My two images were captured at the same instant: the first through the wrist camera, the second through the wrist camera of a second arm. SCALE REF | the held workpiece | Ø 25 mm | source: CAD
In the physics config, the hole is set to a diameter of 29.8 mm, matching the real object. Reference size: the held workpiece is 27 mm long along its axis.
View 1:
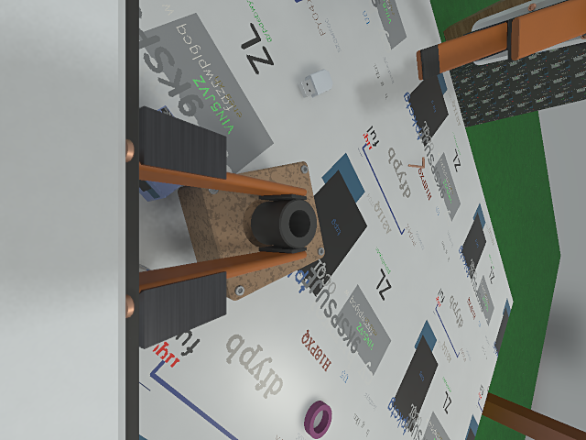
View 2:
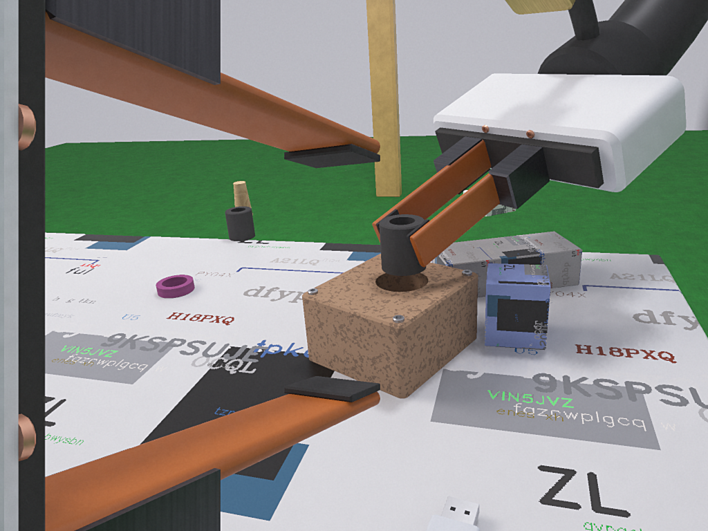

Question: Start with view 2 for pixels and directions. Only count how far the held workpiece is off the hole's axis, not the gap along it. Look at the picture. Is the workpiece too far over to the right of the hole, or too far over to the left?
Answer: right
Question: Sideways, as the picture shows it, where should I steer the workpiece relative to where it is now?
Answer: Further left
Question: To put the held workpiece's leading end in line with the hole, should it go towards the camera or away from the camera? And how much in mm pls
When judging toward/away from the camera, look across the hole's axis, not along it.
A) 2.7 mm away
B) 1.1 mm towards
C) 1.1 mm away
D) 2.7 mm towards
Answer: B
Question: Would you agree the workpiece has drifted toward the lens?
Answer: No
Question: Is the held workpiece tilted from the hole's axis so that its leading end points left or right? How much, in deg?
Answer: 0°
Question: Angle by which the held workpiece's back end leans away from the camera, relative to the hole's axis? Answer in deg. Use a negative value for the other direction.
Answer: 0
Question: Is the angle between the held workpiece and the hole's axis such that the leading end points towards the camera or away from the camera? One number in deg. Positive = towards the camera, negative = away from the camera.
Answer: 0
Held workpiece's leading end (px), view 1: x=269, y=223
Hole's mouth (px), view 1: x=264, y=223
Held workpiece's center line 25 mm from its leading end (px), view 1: x=297, y=223
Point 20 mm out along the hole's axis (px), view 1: x=284, y=223
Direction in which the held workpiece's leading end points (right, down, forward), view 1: [-0.63, 0.00, 0.78]
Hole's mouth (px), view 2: x=401, y=280
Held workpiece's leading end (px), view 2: x=403, y=267
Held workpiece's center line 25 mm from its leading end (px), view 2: x=402, y=224
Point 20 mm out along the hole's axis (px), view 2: x=400, y=247
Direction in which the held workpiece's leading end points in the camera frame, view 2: [0.07, 0.92, 0.38]
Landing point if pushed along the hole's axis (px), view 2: x=404, y=279
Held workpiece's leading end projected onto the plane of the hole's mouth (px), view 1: x=262, y=222
